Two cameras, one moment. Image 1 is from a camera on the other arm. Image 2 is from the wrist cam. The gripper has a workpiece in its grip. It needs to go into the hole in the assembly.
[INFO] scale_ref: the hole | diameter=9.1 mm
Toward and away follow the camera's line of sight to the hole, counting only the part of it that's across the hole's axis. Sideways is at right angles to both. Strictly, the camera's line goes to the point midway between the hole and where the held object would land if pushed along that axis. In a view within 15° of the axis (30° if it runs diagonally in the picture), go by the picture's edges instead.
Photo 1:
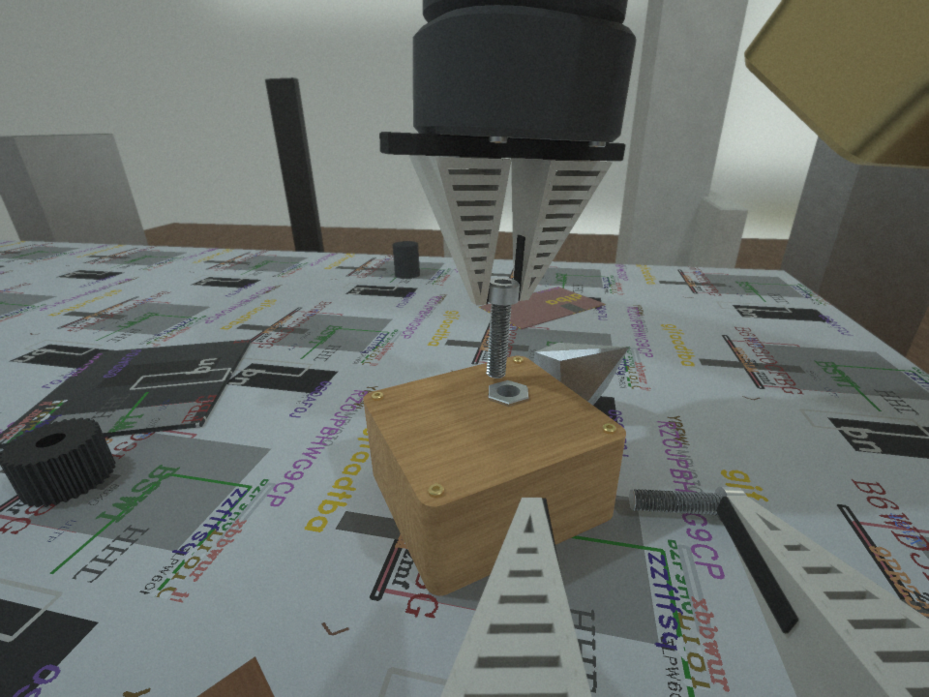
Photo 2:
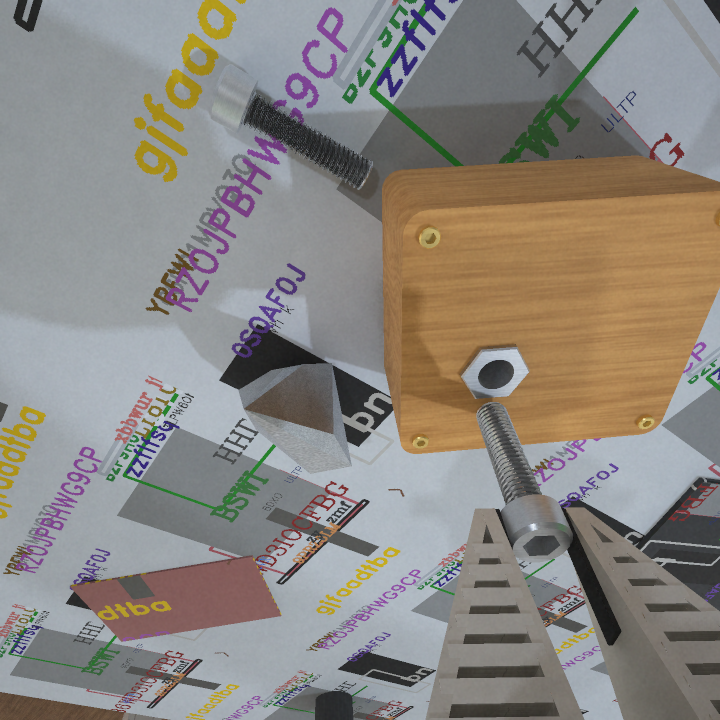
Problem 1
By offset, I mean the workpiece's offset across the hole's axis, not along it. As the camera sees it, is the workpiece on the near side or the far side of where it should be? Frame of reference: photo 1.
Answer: the far side
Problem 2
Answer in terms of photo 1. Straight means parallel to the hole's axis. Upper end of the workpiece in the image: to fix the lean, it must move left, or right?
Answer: left
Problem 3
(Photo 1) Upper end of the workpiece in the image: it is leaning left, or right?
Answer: right
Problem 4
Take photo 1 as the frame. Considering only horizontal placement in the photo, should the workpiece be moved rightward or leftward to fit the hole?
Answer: It should be moved rightward.
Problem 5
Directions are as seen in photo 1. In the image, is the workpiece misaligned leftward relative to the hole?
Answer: Yes
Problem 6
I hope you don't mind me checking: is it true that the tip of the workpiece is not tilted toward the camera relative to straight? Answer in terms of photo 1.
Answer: No
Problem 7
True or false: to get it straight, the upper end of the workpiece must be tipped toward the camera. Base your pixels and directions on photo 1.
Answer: True
